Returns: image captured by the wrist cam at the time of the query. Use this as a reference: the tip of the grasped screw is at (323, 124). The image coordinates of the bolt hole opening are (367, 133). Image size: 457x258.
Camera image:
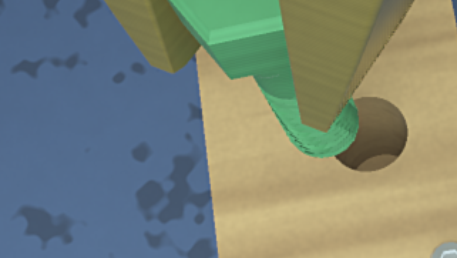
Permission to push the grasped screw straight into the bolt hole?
Not yet. Tilt the grasped screw's back end 2.1 deg right, pivoting on its tip. Shift the grasped screw 4.2 mm right and 1.3 mm away from the camera. Then slide it straight in.

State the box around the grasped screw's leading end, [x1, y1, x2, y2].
[288, 91, 359, 158]

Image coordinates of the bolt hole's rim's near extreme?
(380, 169)

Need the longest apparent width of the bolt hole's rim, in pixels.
80

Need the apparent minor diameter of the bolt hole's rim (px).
74

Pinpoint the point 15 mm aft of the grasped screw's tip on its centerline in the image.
(295, 68)

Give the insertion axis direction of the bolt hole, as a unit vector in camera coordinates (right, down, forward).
[0.13, 0.32, 0.94]

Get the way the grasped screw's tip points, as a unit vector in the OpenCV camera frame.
[0.17, 0.32, 0.93]

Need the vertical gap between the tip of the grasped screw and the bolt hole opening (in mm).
10.0

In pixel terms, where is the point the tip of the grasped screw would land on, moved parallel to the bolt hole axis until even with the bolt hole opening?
(336, 156)
